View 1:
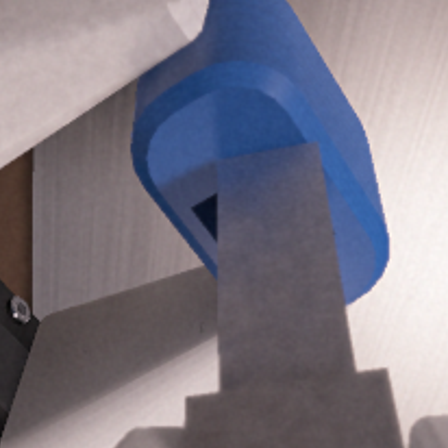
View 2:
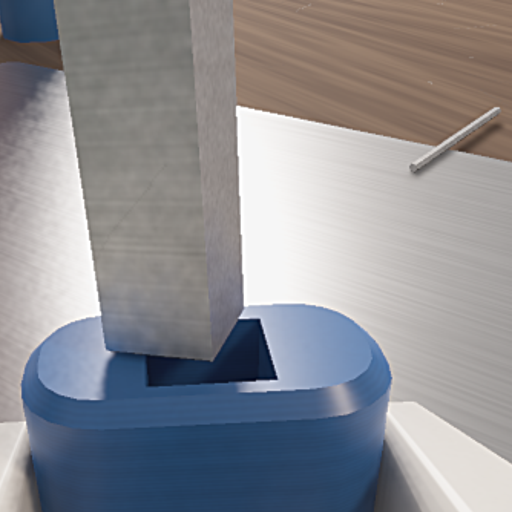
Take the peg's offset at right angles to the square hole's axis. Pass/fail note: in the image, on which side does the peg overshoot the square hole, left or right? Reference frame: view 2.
Left

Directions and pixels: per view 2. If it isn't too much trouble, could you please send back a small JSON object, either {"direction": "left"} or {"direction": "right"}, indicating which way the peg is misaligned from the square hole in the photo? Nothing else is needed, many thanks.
{"direction": "left"}

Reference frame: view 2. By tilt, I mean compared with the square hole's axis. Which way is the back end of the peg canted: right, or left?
It's canted left.

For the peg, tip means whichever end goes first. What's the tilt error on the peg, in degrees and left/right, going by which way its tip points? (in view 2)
2.5° right

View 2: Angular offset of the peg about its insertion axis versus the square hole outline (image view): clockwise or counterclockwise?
clockwise

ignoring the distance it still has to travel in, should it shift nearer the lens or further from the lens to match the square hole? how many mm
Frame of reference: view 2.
nearer the lens, 3 mm

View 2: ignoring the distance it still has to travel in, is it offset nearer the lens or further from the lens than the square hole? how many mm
further from the lens, 3 mm
